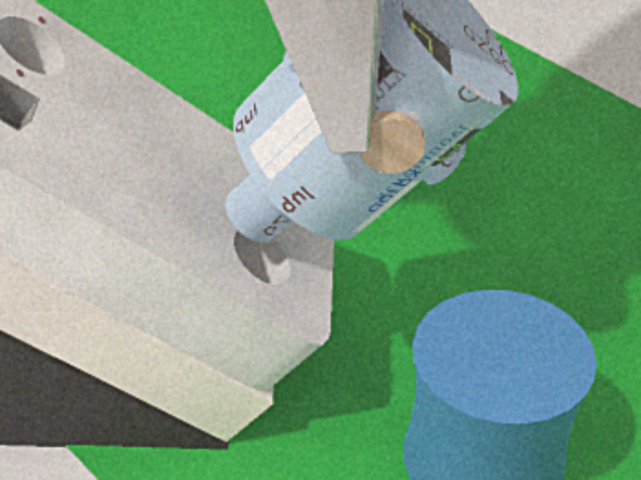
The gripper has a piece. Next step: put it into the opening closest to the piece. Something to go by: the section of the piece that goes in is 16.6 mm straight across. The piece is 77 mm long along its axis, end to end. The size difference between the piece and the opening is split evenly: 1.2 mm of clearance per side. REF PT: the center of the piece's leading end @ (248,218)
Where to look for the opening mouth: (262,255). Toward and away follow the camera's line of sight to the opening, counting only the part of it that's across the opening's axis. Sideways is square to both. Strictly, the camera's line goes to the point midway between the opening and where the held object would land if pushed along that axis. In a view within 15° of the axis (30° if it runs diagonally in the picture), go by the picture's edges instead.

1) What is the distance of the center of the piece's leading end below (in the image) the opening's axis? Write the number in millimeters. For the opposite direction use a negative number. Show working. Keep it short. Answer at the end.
Tip at (248,218), opening at (262,255)
Gap along the axis ≈ 2.4 mm
Pushed straight in, it lands at (243,223)
Its miss has a component of 36.4 px up in the image
Scale that way ≈ 3.71 px/mm
Offset = 36.4 / 3.71 = 9.8 mm
Answer: -9.8

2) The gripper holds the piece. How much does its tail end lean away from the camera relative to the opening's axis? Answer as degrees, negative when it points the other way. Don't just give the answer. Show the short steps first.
If it were straight, the piece would be seen about 56° from end-on
It's seen about 57° from end-on
Its tail end leans 57 - 56 = 1° away from the camera, so its tip points towards the camera
Answer: 1

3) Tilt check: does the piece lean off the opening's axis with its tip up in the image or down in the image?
up
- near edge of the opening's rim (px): (248,270)
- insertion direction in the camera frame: [-0.63, 0.51, 0.58]
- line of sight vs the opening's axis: 55°
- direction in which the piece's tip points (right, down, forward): [-0.66, 0.50, 0.56]
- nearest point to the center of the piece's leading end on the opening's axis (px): (267,250)
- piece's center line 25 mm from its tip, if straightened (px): (305,160)
